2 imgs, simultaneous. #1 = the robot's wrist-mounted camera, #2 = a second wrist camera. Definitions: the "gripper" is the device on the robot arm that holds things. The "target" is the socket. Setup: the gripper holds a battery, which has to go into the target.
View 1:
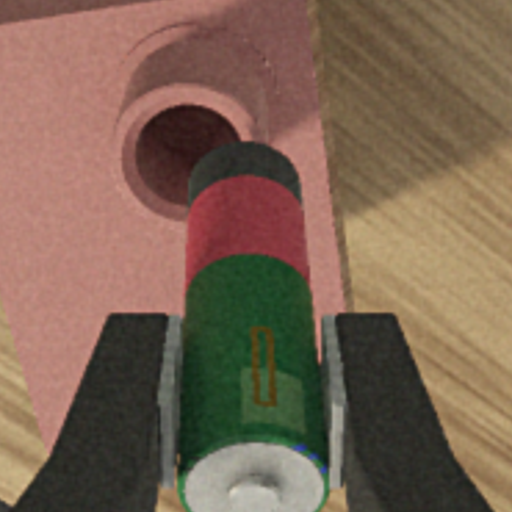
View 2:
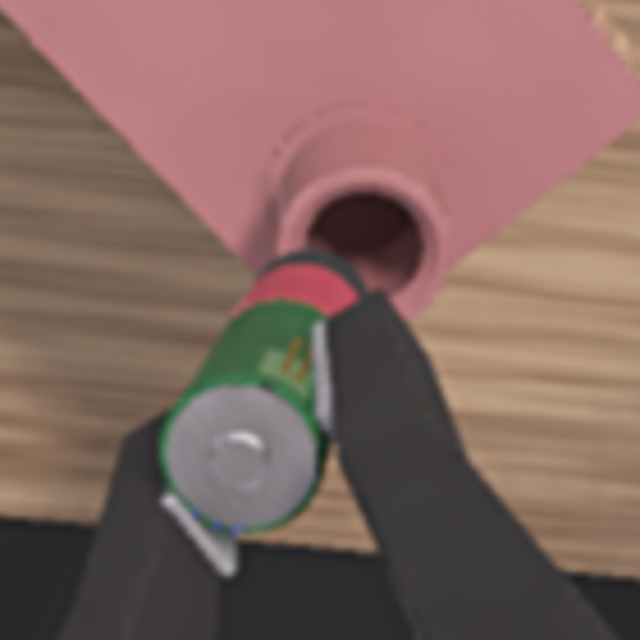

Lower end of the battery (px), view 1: [244, 187]
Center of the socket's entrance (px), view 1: [189, 161]
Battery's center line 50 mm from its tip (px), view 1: [254, 491]
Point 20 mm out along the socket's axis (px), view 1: [181, 225]
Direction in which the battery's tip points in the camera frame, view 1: [-0.02, -0.63, 0.78]
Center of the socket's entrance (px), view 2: [364, 253]
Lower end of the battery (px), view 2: [310, 308]
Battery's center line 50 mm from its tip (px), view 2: [241, 457]
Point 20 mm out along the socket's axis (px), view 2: [369, 320]
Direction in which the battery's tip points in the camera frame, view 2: [0.14, -0.26, 0.96]
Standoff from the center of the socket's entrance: 8.1 mm
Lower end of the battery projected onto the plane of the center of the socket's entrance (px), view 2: [310, 281]
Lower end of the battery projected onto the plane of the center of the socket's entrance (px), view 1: [244, 163]
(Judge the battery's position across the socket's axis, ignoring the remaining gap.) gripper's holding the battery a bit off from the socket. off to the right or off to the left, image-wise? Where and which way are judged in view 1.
to the right
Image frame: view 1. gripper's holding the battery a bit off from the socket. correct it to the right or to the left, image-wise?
to the left
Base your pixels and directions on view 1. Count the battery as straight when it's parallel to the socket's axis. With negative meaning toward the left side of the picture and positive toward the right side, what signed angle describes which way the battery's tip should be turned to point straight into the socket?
+1.8°
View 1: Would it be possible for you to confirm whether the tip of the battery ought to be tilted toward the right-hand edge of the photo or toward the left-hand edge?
It ought to be tilted toward the right-hand edge.
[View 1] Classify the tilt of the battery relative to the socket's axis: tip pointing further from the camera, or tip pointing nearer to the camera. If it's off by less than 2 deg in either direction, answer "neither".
Nearer
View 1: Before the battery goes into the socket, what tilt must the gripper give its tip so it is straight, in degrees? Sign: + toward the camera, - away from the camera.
-10.5°
